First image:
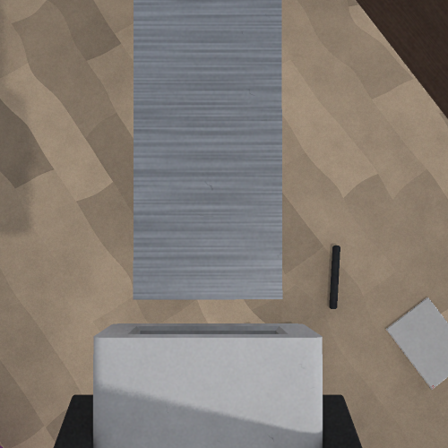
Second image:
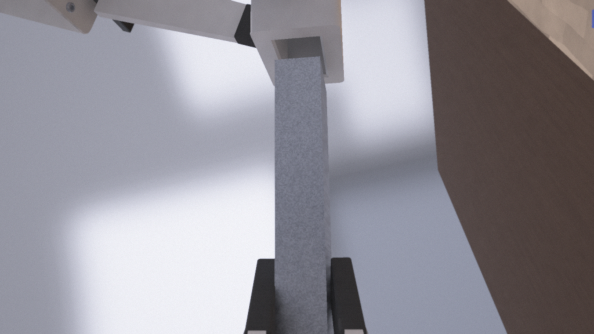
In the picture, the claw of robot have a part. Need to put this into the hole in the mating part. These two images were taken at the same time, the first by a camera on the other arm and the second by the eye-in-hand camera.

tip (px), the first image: (207, 297)
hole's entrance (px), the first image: (207, 329)
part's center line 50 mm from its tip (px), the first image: (207, 85)
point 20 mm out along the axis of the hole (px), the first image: (207, 244)
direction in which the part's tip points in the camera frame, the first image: [0.00, 1.00, -0.02]
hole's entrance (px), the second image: (302, 60)
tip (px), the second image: (302, 77)
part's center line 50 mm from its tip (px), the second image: (304, 199)
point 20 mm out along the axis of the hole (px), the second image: (303, 106)
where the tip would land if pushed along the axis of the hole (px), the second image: (302, 60)
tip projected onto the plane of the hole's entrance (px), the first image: (207, 329)
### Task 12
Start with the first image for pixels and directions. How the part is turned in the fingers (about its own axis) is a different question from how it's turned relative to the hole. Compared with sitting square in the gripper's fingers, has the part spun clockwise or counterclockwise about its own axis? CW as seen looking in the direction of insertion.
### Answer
counterclockwise
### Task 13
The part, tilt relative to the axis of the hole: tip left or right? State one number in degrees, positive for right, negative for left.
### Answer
0
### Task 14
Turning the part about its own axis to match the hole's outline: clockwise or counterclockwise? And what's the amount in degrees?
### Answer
0°
